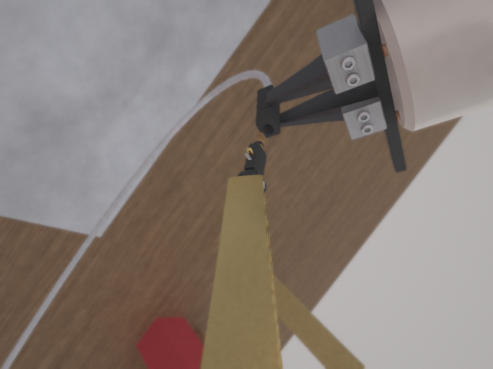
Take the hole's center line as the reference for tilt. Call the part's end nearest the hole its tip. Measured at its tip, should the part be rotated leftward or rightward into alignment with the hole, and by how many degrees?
Leftward, 6.5°
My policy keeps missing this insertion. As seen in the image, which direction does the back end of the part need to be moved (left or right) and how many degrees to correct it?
Right, 6.5 degrees
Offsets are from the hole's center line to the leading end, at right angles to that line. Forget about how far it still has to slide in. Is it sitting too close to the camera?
No
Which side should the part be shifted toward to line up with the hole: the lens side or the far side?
the lens side
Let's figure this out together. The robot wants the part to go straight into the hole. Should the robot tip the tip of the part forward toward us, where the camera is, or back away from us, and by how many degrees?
Back away from us, 6.8 degrees.
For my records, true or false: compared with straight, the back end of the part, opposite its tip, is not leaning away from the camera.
False
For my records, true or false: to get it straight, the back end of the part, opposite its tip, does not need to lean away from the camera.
True
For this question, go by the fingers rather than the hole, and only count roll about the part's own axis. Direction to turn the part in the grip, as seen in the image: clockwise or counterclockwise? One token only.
clockwise
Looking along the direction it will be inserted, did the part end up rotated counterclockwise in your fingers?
Yes
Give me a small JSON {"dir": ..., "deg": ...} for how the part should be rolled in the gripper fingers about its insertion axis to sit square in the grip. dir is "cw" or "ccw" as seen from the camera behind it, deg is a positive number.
{"dir": "cw", "deg": 17.2}
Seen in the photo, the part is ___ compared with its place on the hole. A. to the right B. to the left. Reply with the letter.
B
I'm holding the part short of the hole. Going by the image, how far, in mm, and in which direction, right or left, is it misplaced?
3.3 mm, left
